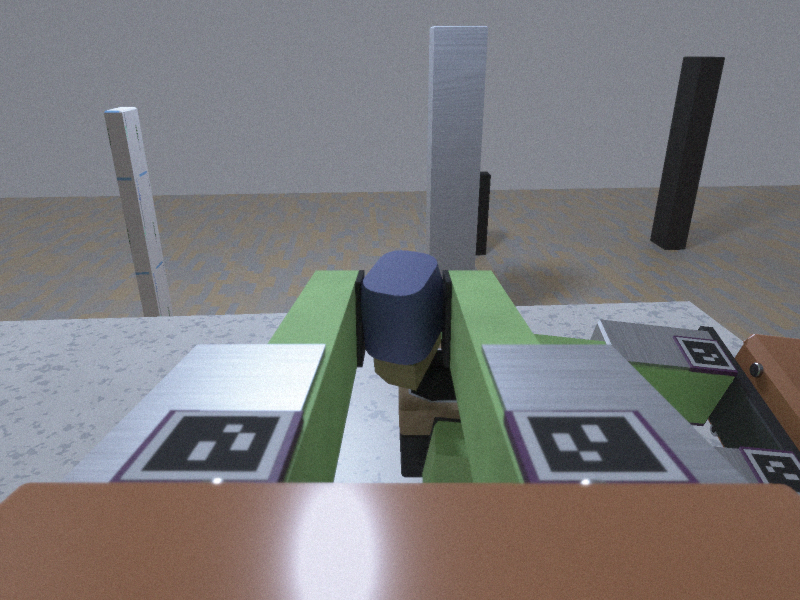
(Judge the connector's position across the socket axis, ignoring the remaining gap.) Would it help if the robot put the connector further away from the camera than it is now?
Yes

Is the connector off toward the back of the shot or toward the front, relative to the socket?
Toward the front

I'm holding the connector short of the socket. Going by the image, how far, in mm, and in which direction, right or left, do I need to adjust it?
8.1 mm, right

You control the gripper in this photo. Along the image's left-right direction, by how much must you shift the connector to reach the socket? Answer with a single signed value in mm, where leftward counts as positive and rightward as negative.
-8.1 mm

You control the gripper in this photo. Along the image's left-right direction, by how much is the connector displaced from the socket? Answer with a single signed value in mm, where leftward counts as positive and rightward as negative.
+8.1 mm

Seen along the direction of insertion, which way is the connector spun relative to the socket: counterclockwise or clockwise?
It's spun clockwise.

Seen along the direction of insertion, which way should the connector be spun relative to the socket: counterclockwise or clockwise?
It should be spun counterclockwise.

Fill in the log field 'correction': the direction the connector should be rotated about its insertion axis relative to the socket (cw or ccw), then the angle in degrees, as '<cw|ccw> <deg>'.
ccw 22

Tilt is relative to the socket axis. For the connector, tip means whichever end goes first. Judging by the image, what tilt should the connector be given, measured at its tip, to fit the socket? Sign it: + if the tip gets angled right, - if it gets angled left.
-2°

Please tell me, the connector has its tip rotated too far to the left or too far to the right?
Too far to the right.
